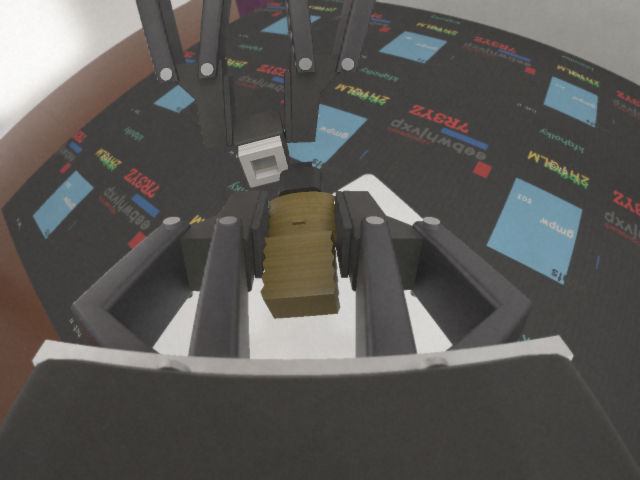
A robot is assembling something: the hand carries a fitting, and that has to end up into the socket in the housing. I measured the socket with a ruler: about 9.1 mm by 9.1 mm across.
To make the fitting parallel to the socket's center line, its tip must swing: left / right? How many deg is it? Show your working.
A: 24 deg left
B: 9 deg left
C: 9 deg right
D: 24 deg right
Tip at (301, 170)
50 mm back along its center line: (301, 291)
If it were straight, that would be at (329, 285)
The difference has a component of 28.4 px left
At about 3.56 px/mm, that's 28.4 / 3.56 = 8.0 mm
Its back end leans asin(8.0 / 50) = 9° that way, so its tip points right
=> B
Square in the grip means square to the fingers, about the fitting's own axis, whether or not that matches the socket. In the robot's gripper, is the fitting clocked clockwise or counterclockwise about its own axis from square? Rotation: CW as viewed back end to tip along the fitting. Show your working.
Across its tip, its midline runs from (291, 172) to (312, 169)
Square in the fingers, that would run from (290, 170) to (312, 170)
So it's rolled about 10° counterclockwise
=> counterclockwise
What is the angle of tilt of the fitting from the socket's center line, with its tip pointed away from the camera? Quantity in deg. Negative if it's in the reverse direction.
-1
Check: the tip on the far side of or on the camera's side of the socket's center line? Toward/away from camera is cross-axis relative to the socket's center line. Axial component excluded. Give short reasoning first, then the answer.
Tip at (301, 170), socket at (265, 167)
Gap along the axis ≈ 2.0 mm
Pushed straight in, it lands at (301, 167)
Its miss has a component of 6.5 px away from the camera
Scale that way ≈ 2.08 px/mm
Offset = 6.5 / 2.08 = 3.1 mm
=> far side
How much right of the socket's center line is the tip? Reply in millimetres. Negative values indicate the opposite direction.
13.1
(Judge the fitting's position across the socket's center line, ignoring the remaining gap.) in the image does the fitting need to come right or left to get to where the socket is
left
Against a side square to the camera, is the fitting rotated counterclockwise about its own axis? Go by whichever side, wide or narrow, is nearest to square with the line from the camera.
yes
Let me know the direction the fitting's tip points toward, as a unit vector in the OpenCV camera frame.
[-0.05, -0.79, 0.61]
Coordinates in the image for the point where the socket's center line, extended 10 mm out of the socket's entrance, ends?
(267, 185)
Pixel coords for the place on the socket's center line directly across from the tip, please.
(265, 170)
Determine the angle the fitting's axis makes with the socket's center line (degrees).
9 deg
